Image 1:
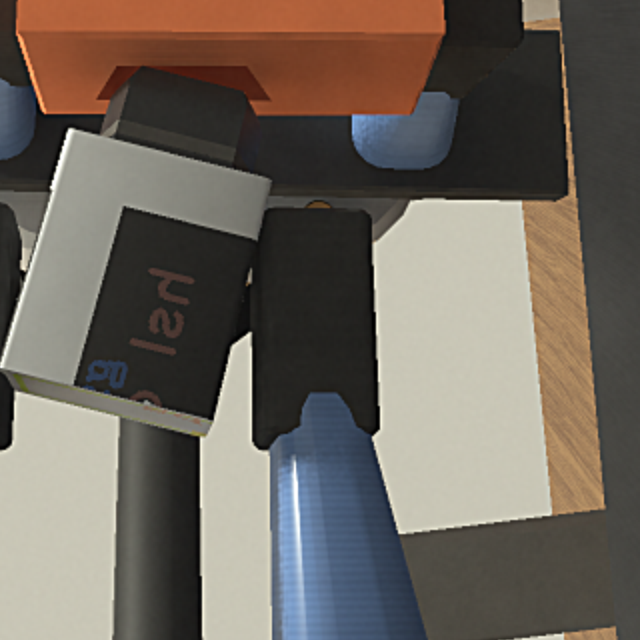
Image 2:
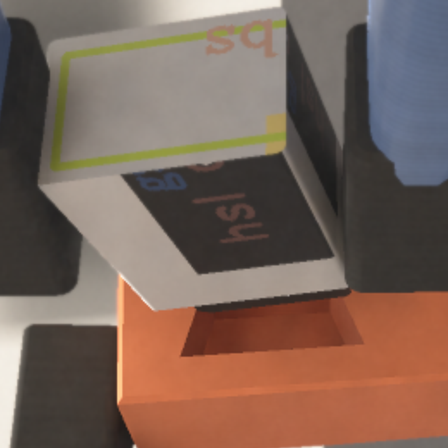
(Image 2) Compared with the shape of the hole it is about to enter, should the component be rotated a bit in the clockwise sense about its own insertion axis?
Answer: No
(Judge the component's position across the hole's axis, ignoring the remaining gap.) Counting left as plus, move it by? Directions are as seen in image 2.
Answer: 1.0 mm
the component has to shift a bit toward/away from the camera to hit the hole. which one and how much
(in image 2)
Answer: toward, 2.7 mm
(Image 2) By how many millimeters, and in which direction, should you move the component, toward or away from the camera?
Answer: 2.7 mm toward the camera
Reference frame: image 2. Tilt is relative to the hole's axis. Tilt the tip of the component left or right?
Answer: Left
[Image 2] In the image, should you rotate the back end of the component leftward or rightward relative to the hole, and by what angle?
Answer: Rightward, 14°
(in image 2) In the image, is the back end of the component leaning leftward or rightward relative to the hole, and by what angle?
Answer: Leftward, 14°
